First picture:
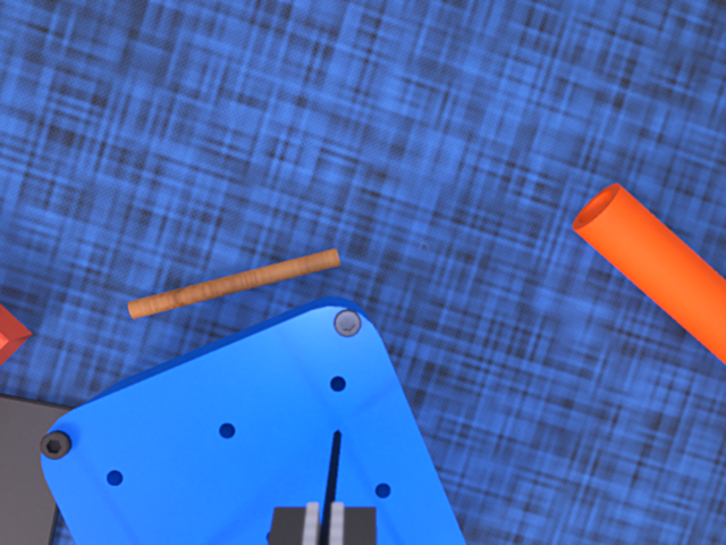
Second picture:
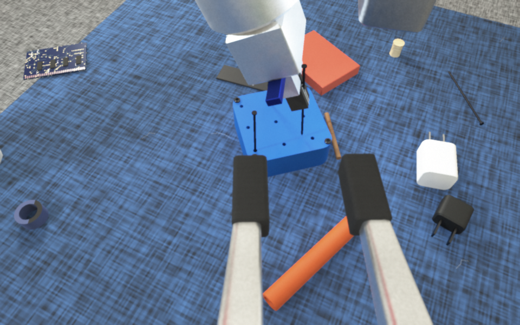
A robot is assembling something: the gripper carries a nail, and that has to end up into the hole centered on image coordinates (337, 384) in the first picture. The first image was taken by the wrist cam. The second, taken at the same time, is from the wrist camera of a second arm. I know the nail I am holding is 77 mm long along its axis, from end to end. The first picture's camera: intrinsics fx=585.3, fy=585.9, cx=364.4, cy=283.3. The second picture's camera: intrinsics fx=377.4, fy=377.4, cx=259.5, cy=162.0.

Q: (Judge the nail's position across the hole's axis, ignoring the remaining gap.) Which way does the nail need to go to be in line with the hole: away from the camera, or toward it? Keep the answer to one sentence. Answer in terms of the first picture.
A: It needs to go toward the camera.
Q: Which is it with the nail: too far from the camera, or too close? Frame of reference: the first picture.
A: Too far from the camera, 9.6 mm.
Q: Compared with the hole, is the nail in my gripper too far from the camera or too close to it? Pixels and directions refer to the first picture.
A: It's too far from the camera.
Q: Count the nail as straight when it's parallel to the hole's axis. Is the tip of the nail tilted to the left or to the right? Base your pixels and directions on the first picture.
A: The tip is tilted to the right.
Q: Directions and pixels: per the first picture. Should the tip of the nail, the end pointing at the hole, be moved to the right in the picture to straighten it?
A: No
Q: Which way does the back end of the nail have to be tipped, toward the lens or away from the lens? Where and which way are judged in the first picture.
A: Toward the lens
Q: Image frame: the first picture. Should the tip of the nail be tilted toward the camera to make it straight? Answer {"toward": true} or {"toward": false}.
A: {"toward": false}
